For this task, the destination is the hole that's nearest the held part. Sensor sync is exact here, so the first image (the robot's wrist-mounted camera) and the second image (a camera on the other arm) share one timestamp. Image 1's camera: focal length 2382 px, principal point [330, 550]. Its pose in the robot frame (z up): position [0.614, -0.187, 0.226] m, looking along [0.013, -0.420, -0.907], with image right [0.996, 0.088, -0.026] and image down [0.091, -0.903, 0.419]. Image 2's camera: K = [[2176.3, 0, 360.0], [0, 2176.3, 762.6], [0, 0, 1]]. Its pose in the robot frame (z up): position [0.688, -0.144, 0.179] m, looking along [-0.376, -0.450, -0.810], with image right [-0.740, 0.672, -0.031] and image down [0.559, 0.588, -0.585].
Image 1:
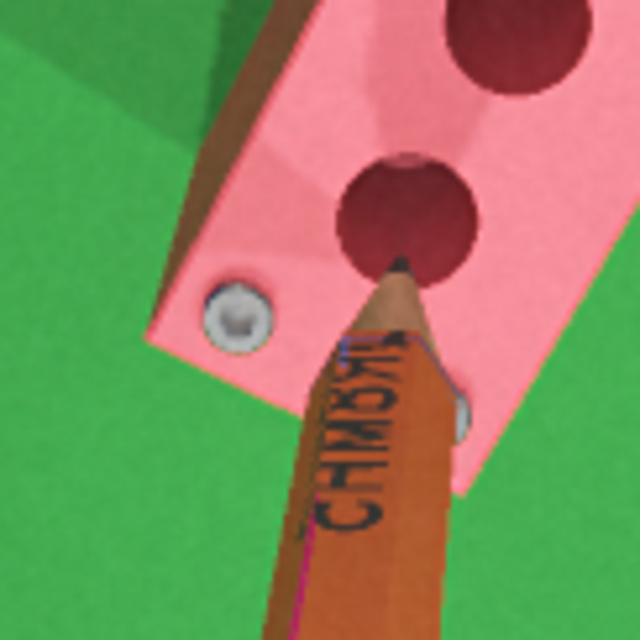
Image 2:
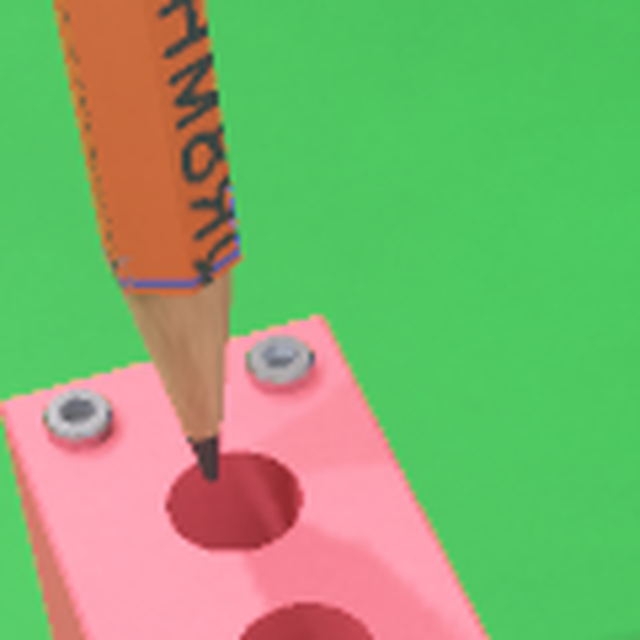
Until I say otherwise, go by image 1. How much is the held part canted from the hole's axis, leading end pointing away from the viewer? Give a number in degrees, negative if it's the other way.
-7
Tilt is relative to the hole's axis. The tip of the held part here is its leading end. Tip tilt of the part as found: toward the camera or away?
As found, the tip is tilted 7° toward the camera.
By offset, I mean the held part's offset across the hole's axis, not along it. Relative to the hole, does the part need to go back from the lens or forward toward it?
Forward toward the lens, 3.0 mm.
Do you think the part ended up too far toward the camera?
No
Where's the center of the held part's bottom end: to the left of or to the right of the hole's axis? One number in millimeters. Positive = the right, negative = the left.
-0.5
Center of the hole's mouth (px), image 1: [407, 222]
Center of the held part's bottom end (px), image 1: [401, 261]
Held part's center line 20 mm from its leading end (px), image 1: [384, 387]
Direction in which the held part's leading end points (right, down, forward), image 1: [0.08, -0.53, 0.84]
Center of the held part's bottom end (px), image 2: [211, 478]
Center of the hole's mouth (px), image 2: [234, 501]
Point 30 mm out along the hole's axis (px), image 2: [200, 195]
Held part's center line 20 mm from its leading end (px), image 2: [173, 261]
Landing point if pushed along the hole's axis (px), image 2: [211, 480]
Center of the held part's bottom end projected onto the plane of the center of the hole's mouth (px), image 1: [401, 260]
